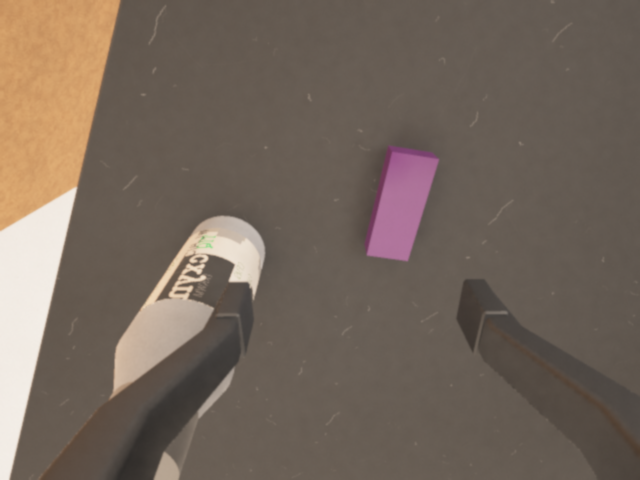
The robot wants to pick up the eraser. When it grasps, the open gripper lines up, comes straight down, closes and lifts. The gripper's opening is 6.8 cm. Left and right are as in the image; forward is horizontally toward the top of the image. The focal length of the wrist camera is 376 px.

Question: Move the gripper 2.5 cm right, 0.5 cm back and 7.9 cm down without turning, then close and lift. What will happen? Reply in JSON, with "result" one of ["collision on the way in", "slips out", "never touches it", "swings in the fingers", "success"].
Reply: {"result": "success"}

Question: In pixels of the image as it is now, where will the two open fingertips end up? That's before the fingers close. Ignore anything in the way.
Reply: [326, 216] and [457, 214]

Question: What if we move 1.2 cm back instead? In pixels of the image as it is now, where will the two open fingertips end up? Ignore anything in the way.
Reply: [255, 330] and [453, 328]

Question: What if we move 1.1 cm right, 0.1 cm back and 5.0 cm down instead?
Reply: [295, 235] and [447, 233]

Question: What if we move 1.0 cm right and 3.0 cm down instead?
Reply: [289, 256] and [460, 254]

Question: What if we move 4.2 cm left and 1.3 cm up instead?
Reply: [106, 327] and [333, 325]

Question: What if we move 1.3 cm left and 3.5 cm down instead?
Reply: [234, 249] and [399, 247]

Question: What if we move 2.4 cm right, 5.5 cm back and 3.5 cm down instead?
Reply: [322, 349] and [465, 348]

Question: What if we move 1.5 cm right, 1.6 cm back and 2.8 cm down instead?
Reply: [302, 292] and [467, 291]
